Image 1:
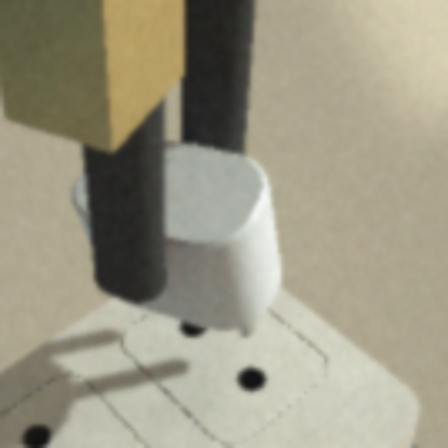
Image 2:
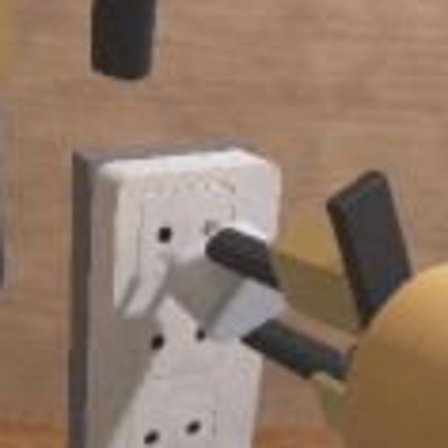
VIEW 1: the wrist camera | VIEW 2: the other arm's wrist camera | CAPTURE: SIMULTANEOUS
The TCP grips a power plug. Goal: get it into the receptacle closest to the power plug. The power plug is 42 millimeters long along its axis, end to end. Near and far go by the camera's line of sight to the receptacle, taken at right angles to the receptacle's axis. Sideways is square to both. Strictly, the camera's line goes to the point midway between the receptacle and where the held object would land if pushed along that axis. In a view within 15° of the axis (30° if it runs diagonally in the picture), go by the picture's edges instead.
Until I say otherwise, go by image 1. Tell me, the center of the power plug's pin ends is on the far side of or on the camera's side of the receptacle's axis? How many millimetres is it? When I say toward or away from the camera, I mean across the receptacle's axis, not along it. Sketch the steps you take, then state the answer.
Image 1: tip at (205, 317), receptacle at (221, 352)
Image 2: tip at (187, 240), receptacle at (188, 231)
Let g be the gap along the axis, d the offset away from image 1's camera, and s the offset to the right in image 1
s ≈ -3.0 mm
In image 1 it looks 7.5 mm out along the axis: 0.59 g + 0.81 d + 0.01 s = 7.5
In image 2 it looks 1.4 mm out along the axis: 0.6 g - 0.8 d + 0.06 s = 1.4
Solving: g = 7.6 mm, d = 3.7 mm
=> far side, 3.7 mm
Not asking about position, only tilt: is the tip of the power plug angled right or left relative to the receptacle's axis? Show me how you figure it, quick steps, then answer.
Tip at (205, 317)
30 mm back along its center line: (179, 229)
If it were straight, that would be at (196, 218)
The difference has a component of 17.7 px left
At about 5.4 px/mm, that's 17.7 / 5.4 = 3.3 mm
Its back end leans asin(3.3 / 30) = 6° that way, so its tip points right
=> right
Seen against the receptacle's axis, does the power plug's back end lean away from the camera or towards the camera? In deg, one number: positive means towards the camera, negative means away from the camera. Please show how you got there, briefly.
Tip at (205, 317)
30 mm back along its center line: (179, 229)
If it were straight, that would be at (196, 218)
The difference has a component of 9.2 px towards the camera
At about 3.83 px/mm, that's 9.2 / 3.83 = 2.4 mm
Its back end leans asin(2.4 / 30) = 5° that way, so its tip points away from the camera
=> 5
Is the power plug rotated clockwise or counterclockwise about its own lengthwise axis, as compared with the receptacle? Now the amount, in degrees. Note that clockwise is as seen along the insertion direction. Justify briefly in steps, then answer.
Across its tip, its midline runs from (157, 303) to (255, 332)
Matched to the receptacle, that would run from (170, 287) to (241, 350)
So it's rolled about 24° counterclockwise
=> counterclockwise, 24°
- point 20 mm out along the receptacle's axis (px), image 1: (217, 292)
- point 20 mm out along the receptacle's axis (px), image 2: (219, 250)
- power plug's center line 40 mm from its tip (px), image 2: (252, 298)
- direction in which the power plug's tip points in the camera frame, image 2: [-0.37, -0.41, 0.83]
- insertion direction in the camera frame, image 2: [-0.38, -0.28, 0.88]
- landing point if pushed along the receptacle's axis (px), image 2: (176, 233)
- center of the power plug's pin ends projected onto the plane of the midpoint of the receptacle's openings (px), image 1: (206, 339)
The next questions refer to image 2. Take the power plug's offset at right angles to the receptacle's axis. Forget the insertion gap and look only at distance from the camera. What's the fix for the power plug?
Move it away from the camera.
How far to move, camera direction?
4.0 mm away from the camera.
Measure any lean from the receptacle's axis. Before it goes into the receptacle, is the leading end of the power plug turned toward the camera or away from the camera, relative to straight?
toward
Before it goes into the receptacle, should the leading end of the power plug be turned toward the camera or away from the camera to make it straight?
away
